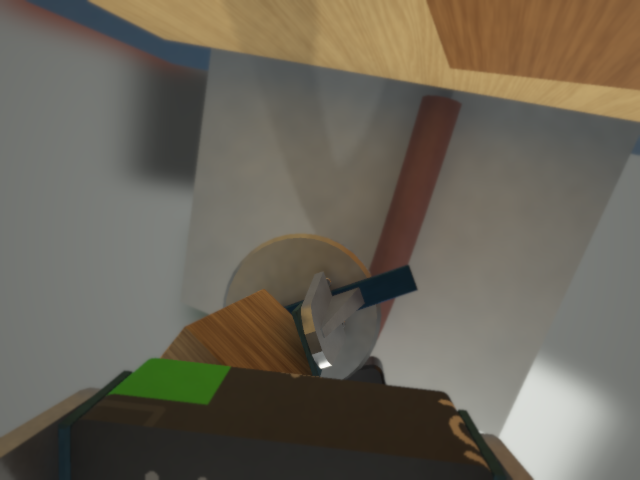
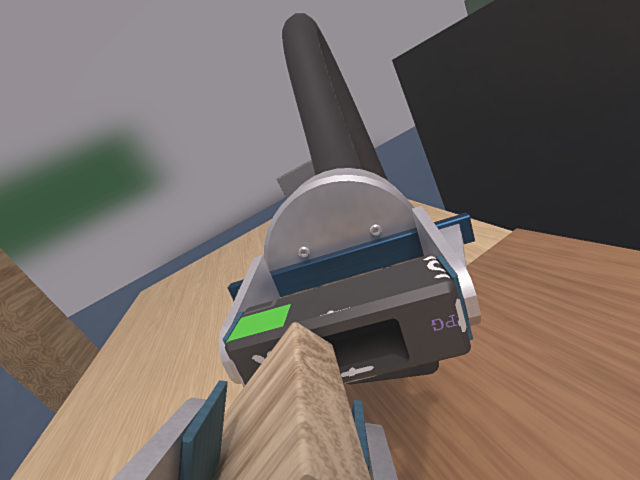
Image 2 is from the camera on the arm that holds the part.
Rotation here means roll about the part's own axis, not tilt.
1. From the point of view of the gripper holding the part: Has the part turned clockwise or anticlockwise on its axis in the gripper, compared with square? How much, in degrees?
Clockwise, 29.0 deg
